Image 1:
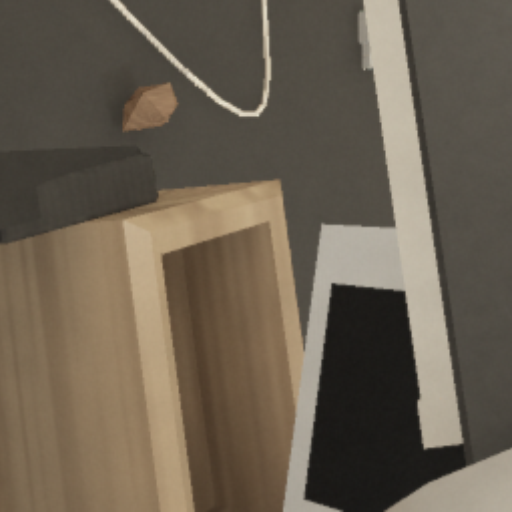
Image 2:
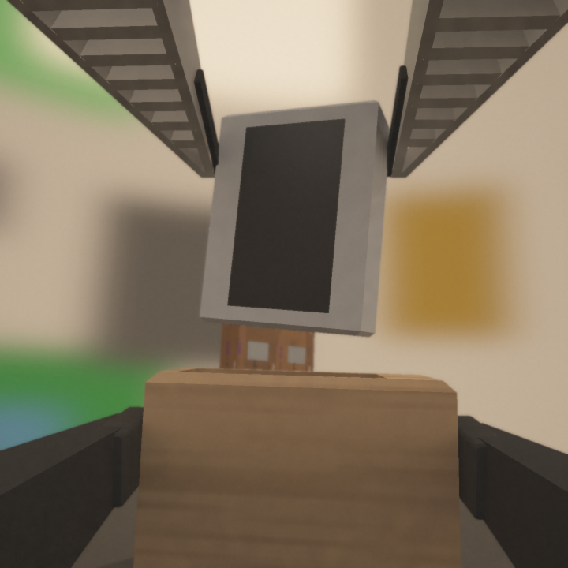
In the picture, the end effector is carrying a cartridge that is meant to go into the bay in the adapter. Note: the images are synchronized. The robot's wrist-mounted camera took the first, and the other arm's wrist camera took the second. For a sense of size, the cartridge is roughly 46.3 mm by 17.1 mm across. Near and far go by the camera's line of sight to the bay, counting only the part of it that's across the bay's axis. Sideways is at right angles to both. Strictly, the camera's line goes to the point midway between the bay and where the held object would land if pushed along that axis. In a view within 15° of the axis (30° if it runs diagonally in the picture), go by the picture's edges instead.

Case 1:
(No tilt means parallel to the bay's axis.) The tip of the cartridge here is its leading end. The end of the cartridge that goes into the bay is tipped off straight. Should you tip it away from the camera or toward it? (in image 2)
toward
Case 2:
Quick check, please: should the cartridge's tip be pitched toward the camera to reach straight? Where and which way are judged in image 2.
Yes
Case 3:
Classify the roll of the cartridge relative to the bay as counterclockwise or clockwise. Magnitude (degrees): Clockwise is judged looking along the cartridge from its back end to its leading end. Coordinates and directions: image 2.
18° clockwise
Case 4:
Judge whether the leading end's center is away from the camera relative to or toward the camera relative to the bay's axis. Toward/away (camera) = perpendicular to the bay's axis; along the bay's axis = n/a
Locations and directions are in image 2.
Away
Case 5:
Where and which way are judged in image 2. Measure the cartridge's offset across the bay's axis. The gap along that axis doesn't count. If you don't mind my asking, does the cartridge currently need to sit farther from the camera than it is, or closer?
closer
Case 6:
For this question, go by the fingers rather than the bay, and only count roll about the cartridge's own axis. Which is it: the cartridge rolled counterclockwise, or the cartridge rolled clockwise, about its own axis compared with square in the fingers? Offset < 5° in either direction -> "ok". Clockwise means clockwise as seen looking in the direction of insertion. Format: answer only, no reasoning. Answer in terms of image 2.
Clockwise
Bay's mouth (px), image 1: [240, 397]
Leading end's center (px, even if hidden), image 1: [334, 378]
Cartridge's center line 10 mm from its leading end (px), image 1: [382, 388]
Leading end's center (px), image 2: [286, 329]
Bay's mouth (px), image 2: [282, 372]
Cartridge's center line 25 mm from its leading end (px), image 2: [294, 241]
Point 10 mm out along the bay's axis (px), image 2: [284, 333]
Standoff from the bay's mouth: 1.1 cm
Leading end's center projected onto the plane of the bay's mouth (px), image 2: [285, 371]
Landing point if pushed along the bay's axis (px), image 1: [282, 374]
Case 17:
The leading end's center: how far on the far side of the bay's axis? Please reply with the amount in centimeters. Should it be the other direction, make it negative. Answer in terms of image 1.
0.8
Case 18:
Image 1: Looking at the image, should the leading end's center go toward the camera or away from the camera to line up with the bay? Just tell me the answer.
Toward
